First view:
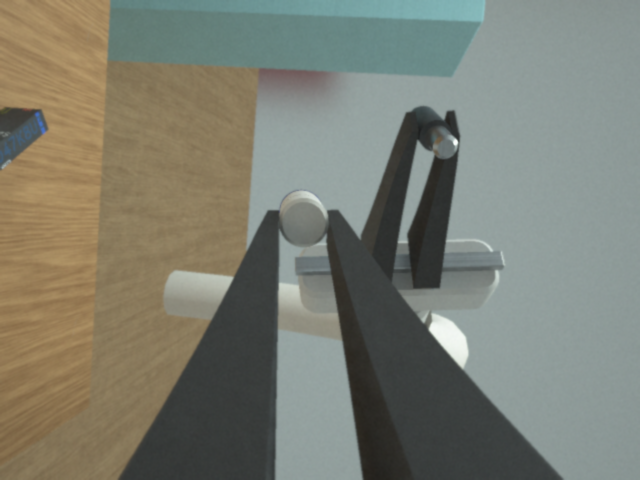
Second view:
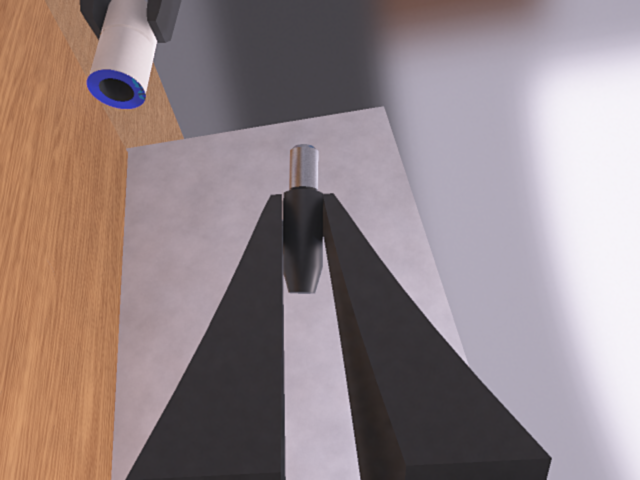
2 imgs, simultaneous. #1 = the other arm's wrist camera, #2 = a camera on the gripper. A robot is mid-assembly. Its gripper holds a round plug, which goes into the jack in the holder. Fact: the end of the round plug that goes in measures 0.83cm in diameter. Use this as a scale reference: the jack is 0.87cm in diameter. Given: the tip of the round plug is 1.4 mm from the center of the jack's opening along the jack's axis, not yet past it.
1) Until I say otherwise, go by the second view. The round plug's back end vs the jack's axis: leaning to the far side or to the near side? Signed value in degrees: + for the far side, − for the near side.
+17
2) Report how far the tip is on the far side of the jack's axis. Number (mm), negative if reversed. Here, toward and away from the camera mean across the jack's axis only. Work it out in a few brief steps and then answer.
Tip at [304, 147], jack at [116, 90]
Gap along the axis ≈ 1.4 mm
Pushed straight in, it lands at [304, 143]
Its miss has a component of 20.2 px to the far side
Scale that way ≈ 2.3 px/mm
Offset = 20.2 / 2.3 = 8.8 mm
So: +8.8
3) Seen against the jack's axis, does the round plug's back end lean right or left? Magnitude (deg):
right, 5°
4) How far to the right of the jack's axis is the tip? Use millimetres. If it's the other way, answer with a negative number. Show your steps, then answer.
Tip at [304, 147], jack at [116, 90]
Gap along the axis ≈ 1.4 mm
Pushed straight in, it lands at [304, 143]
Its miss has a component of 192.3 px right
Scale that way ≈ 3.73 px/mm
Offset = 192.3 / 3.73 = 51.6 mm
So: +51.6
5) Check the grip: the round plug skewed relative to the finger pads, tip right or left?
right
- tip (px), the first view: [446, 147]
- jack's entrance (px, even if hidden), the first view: [301, 211]
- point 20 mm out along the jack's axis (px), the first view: [299, 205]
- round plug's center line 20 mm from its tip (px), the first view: [431, 131]
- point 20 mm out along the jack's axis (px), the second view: [101, 154]
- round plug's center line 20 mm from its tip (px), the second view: [303, 214]
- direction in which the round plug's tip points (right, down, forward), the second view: [0.01, -0.99, 0.16]
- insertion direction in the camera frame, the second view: [0.02, -0.89, 0.45]
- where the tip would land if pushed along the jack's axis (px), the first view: [447, 147]
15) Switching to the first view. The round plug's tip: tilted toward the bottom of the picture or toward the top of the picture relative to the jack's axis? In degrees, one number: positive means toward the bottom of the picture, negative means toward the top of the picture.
+17
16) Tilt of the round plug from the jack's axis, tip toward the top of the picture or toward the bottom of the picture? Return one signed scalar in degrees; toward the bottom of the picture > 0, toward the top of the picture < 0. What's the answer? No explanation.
+17
